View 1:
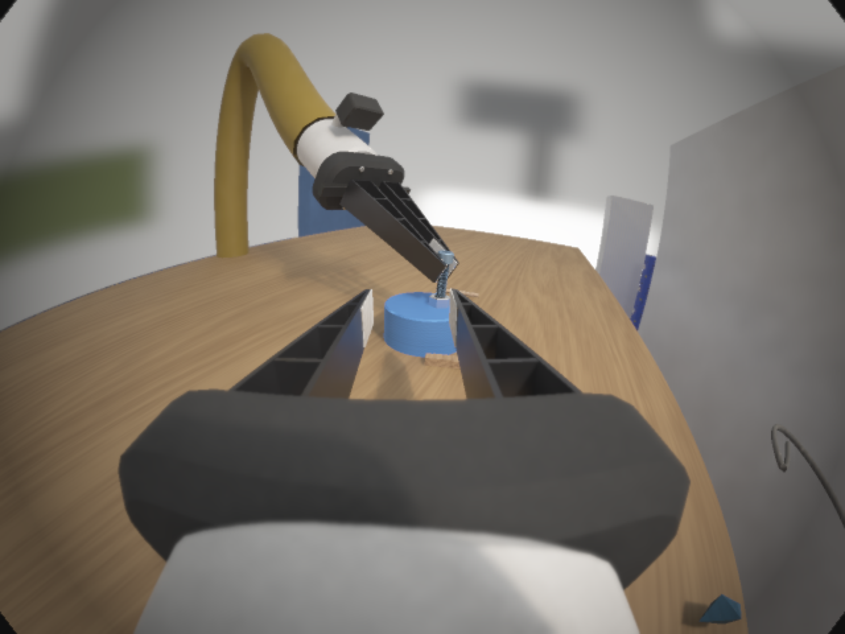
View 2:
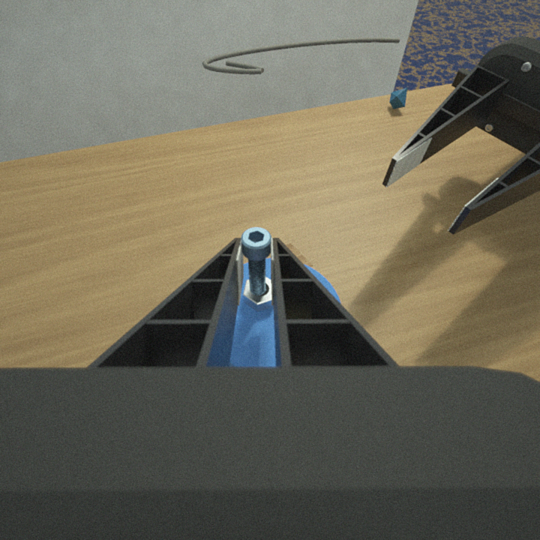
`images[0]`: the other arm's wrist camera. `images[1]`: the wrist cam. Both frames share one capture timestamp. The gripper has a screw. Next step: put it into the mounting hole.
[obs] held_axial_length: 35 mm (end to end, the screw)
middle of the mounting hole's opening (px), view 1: [439, 296]
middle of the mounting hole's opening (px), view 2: [260, 288]
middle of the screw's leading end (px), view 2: [257, 289]
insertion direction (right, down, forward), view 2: [-0.01, 0.60, 0.80]

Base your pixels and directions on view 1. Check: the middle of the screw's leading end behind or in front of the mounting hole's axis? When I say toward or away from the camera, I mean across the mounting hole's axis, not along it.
behind

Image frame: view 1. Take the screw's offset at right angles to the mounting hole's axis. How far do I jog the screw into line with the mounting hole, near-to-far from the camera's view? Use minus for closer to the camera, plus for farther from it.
-1.2 mm
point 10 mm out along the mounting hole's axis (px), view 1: [441, 284]
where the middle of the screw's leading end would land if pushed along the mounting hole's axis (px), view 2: [257, 289]
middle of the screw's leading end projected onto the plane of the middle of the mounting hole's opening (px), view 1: [440, 296]
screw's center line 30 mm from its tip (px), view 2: [256, 245]
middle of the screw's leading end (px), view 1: [440, 295]
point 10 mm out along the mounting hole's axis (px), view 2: [259, 276]
